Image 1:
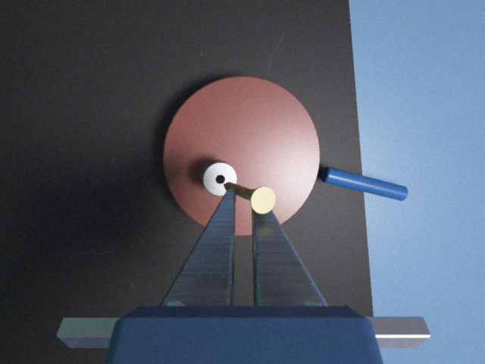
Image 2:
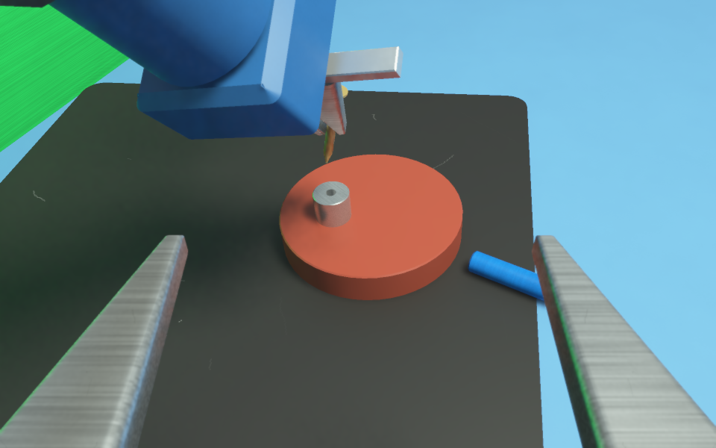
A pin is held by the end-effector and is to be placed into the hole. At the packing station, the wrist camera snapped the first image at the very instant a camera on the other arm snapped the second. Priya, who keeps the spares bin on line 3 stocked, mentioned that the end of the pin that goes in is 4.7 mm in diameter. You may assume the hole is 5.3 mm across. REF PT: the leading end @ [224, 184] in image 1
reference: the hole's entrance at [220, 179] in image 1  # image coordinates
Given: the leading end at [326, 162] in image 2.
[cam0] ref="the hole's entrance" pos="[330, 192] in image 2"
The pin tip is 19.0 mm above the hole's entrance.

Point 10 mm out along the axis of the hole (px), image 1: [222, 182]
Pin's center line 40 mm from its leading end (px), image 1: [259, 198]
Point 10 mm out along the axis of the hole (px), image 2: [328, 177]
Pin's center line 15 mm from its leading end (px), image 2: [329, 139]
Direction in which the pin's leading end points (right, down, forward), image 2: [-0.15, 0.69, 0.71]
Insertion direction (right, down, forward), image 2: [0.06, 0.73, 0.68]
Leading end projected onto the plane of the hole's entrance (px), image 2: [330, 191]
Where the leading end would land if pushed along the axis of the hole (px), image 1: [219, 178]

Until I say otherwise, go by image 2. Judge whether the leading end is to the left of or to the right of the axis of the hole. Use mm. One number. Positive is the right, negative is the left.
0

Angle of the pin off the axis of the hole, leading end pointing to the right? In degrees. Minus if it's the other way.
-12

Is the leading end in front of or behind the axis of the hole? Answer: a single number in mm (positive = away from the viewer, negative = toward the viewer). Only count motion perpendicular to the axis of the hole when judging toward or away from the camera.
1

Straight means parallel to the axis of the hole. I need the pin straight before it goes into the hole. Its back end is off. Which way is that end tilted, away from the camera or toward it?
Toward the camera.

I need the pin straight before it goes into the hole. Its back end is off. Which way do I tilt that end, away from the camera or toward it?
Away from the camera.
